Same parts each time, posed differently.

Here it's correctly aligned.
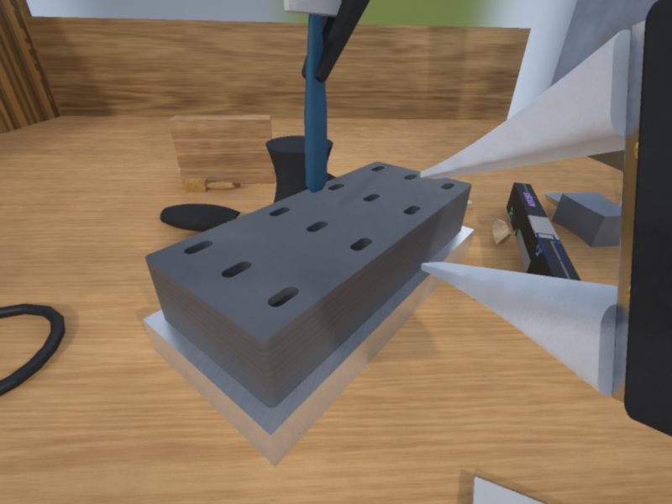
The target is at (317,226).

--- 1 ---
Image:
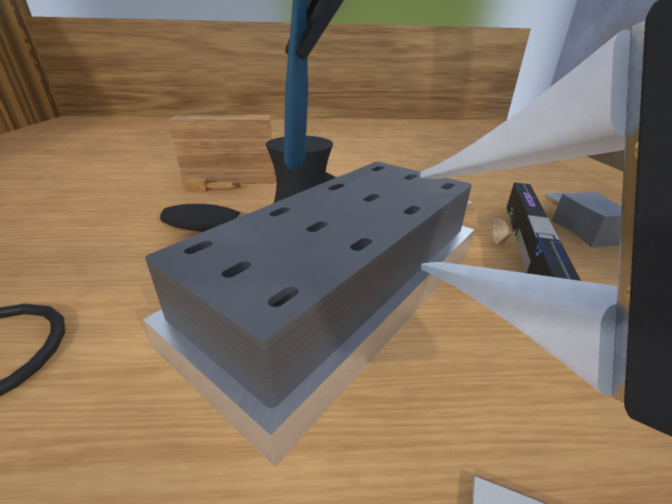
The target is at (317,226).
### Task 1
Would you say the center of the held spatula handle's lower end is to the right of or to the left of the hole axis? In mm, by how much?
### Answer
left, 10.9 mm
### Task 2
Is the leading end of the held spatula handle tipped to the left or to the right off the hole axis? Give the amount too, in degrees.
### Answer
left, 4°
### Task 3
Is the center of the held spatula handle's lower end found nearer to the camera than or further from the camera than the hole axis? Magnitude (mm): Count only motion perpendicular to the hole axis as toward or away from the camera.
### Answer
further, 10.6 mm
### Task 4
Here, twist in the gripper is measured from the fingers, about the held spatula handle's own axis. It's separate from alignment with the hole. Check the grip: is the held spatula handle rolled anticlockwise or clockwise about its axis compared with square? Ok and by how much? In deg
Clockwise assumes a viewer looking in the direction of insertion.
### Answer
anticlockwise, 14°
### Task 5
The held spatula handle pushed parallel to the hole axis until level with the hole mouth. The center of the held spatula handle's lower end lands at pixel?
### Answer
(296,218)

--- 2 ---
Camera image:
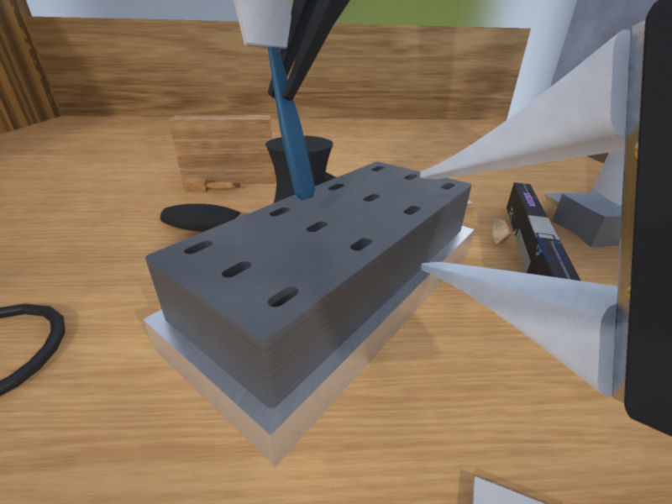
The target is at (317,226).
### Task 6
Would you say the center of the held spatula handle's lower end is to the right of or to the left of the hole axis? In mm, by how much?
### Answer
left, 5.1 mm
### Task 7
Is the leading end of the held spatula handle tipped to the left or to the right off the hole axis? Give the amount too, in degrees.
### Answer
right, 11°
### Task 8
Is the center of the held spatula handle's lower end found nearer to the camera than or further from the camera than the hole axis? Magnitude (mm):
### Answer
further, 5.6 mm
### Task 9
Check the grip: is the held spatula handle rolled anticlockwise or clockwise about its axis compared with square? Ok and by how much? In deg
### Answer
clockwise, 4°
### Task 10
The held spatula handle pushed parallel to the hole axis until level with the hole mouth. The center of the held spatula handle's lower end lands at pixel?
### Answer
(307,221)

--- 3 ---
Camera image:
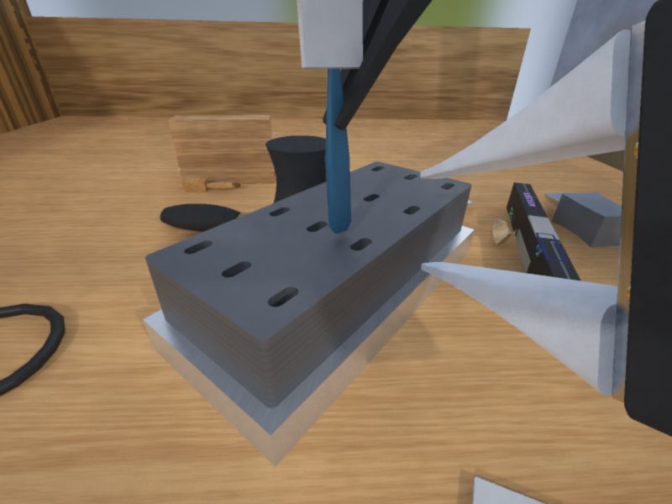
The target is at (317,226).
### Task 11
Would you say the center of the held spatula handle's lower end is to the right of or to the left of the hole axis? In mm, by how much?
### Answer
right, 12.1 mm
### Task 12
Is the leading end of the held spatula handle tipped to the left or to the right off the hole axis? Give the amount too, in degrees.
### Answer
right, 3°
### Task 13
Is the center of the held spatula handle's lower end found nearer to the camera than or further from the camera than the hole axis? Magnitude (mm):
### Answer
nearer, 9.5 mm
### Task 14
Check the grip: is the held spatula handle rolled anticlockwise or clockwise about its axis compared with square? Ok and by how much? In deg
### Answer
clockwise, 5°
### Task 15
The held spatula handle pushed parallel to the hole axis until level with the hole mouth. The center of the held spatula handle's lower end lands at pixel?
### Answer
(340,235)

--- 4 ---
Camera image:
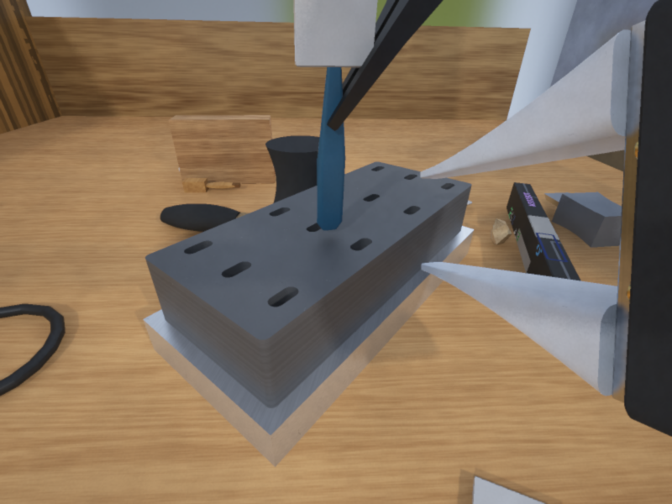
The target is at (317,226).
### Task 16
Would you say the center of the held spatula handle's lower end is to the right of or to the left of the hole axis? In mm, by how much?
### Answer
right, 6.3 mm
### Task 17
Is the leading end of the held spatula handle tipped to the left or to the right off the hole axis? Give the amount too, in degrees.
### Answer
left, 1°
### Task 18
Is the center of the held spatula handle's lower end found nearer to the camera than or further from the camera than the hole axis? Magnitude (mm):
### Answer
nearer, 8.5 mm
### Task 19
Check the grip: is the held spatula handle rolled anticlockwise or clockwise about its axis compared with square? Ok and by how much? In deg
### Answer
0°
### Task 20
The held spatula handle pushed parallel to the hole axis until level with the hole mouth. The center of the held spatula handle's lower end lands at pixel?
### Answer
(329,234)

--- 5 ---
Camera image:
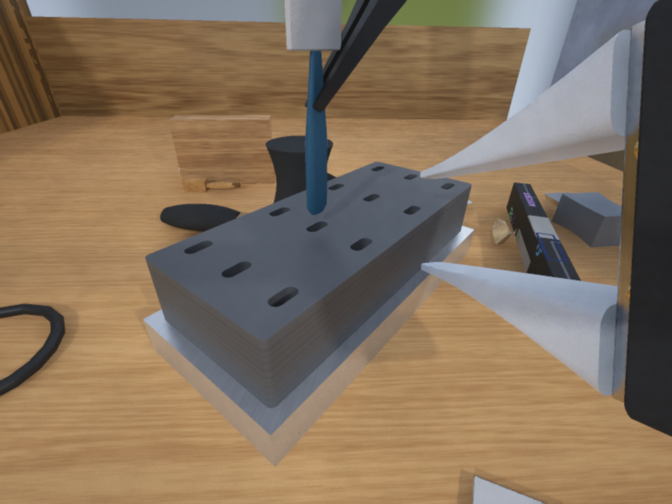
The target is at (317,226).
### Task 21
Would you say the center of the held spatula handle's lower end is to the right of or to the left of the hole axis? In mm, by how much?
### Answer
0.0 mm
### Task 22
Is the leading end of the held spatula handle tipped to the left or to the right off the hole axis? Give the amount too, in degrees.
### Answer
0°
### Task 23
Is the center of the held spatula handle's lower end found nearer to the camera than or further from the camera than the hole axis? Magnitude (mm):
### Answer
nearer, 0.1 mm
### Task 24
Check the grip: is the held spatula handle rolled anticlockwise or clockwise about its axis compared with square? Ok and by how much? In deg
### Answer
anticlockwise, 27°
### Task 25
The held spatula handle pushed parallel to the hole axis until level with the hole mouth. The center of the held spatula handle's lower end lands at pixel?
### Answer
(317,226)

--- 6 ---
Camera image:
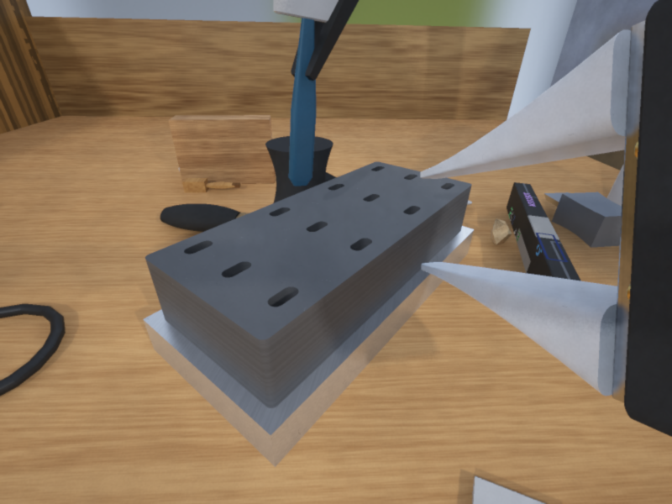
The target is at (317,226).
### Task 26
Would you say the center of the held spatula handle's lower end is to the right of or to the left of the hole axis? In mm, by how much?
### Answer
left, 8.3 mm
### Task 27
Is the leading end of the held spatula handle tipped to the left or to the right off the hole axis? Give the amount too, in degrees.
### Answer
left, 5°
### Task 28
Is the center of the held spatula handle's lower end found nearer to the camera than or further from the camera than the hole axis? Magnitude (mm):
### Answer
further, 8.9 mm
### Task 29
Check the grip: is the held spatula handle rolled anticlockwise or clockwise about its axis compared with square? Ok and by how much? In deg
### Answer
clockwise, 21°
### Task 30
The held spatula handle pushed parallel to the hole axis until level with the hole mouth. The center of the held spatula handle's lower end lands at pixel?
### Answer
(301,219)

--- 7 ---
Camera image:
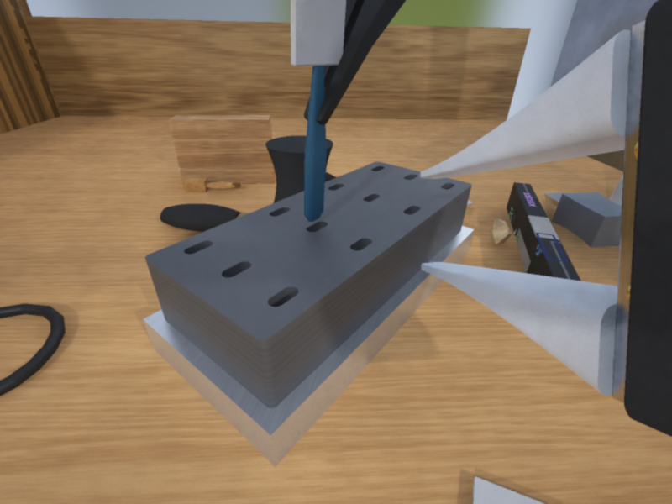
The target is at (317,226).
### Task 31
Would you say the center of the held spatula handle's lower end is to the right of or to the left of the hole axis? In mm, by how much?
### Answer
left, 1.8 mm
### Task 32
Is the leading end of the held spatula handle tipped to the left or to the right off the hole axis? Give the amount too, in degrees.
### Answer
left, 2°
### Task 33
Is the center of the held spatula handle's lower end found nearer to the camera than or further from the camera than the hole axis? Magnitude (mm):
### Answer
further, 2.9 mm
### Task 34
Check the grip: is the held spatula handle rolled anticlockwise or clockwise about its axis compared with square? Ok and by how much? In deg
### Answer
0°
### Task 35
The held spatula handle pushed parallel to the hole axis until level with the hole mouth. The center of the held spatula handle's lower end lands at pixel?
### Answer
(313,224)
